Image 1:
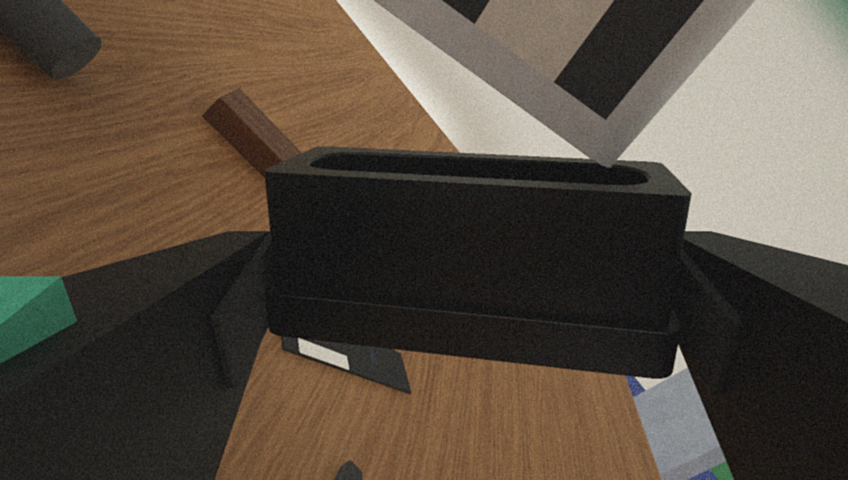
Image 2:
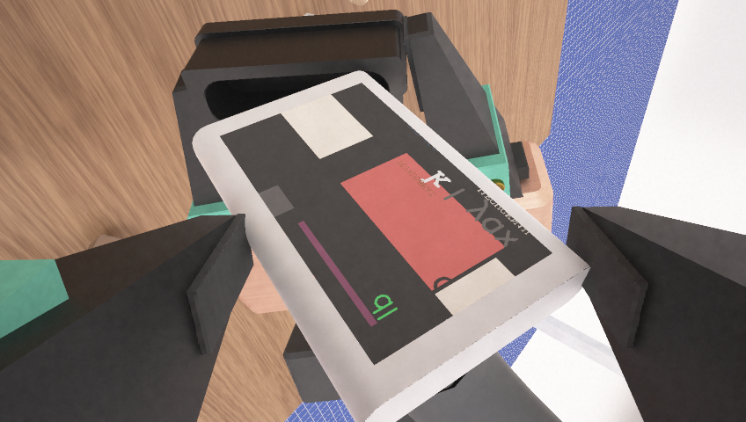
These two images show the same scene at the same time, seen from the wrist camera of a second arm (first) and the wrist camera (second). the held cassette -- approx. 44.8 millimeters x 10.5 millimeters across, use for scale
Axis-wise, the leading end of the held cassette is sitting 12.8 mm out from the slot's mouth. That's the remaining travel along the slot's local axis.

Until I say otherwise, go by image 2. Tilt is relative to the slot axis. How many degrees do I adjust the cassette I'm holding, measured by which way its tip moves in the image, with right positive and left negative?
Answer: 32.3°

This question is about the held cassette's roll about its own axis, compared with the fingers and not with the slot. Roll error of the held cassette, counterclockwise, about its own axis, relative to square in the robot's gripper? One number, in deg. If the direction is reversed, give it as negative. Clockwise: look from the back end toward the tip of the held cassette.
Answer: -1.2

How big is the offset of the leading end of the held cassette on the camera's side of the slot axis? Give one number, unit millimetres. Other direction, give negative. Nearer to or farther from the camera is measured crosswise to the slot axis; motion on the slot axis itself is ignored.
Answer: 3.5

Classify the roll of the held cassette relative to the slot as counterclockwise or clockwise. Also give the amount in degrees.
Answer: clockwise, 2.4°

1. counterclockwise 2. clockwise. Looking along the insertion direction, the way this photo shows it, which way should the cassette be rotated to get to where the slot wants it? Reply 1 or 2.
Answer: 1
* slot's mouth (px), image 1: [472, 166]
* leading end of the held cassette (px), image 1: [481, 70]
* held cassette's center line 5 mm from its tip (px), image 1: [502, 38]
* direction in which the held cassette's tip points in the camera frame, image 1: [-0.53, 0.72, 0.46]
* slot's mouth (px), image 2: [297, 99]
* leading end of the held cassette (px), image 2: [288, 115]
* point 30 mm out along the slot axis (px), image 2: [279, 176]
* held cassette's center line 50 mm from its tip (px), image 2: [414, 261]
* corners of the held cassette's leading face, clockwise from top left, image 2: [186, 132], [369, 66], [370, 102], [201, 169]
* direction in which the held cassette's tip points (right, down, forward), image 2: [-0.55, -0.62, 0.56]
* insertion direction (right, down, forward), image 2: [0.00, -0.71, 0.71]
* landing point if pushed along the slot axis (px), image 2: [295, 86]
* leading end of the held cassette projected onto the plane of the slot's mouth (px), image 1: [477, 161]

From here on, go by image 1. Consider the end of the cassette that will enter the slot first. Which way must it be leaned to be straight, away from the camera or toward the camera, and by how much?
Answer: Toward the camera, 9.7°

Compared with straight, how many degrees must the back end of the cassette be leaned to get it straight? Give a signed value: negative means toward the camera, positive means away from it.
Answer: +9.7°

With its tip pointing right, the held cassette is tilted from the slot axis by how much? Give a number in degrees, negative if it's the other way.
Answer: -32.2

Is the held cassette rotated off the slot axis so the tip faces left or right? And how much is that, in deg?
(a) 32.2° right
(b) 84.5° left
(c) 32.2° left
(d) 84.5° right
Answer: c

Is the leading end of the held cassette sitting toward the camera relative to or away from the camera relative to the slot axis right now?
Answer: away

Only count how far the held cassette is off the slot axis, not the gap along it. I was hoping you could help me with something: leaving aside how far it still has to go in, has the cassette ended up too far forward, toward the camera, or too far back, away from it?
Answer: back
